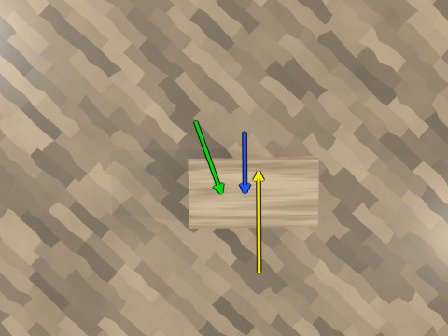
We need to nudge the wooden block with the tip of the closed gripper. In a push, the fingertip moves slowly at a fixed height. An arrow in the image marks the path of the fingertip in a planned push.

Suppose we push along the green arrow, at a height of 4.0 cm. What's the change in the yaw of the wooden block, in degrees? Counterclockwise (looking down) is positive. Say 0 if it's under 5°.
24
